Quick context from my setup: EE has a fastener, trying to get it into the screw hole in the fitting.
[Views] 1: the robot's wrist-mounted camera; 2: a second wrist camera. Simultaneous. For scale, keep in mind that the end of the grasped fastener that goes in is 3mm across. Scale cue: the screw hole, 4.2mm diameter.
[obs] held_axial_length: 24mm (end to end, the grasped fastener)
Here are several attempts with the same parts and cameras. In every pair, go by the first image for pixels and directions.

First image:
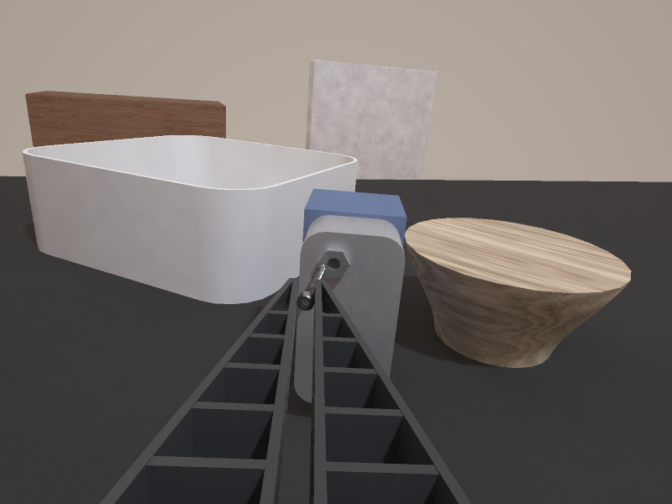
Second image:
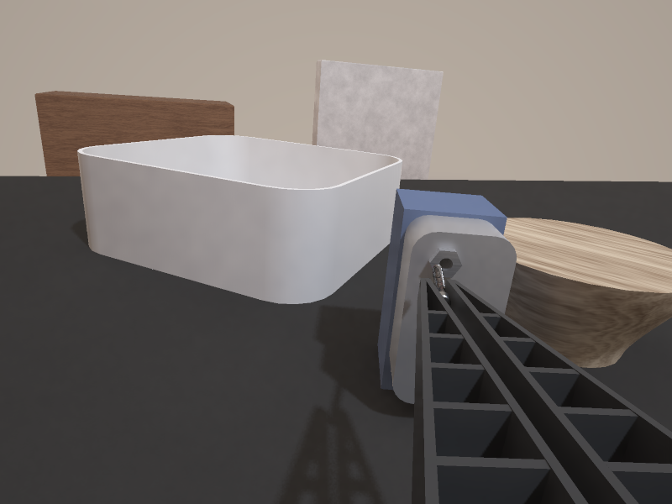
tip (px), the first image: (321, 268)
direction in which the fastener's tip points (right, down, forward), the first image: [0.15, -0.35, 0.92]

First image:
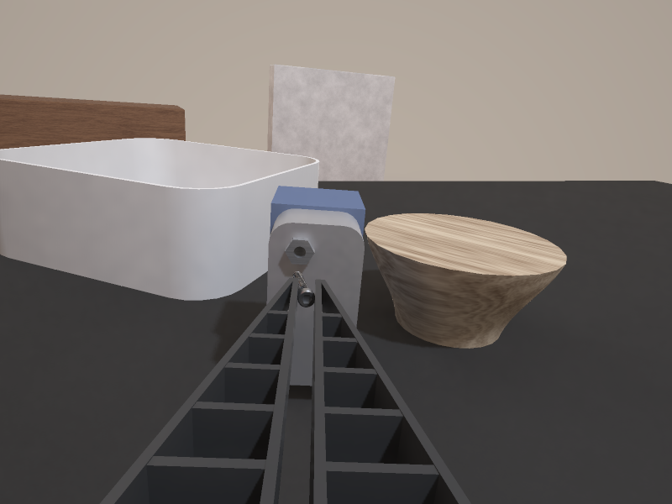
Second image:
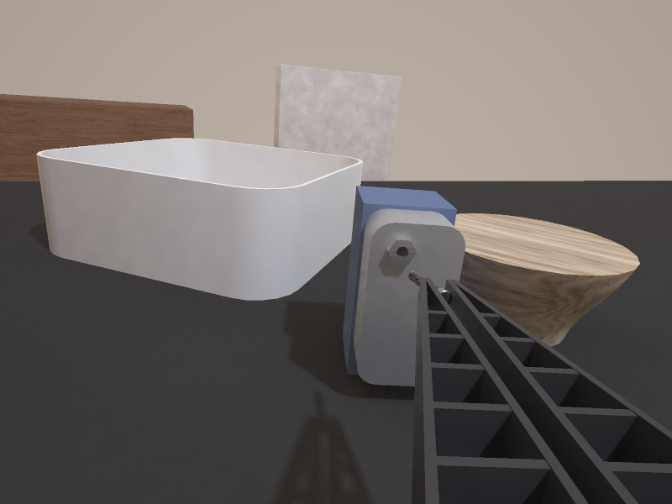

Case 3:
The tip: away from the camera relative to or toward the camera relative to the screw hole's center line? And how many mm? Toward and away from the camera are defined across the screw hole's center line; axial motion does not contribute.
away, 1.2 mm
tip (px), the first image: (297, 275)
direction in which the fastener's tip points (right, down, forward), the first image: [-0.19, -0.21, 0.96]
